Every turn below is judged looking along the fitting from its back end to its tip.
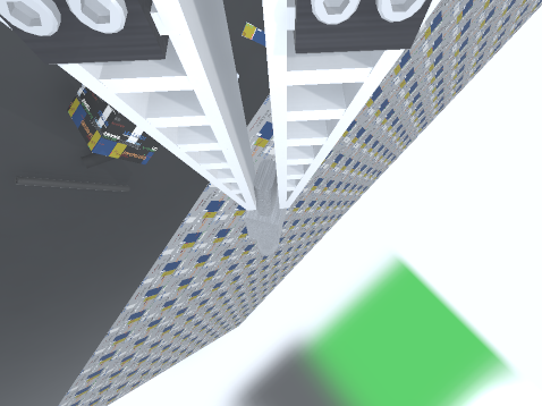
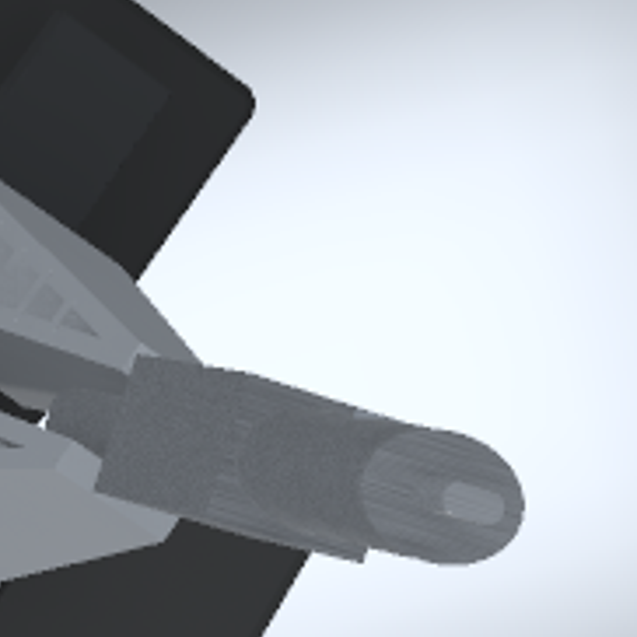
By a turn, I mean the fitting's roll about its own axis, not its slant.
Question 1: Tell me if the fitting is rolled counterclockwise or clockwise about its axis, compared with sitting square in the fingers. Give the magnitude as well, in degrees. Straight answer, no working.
16.7° clockwise
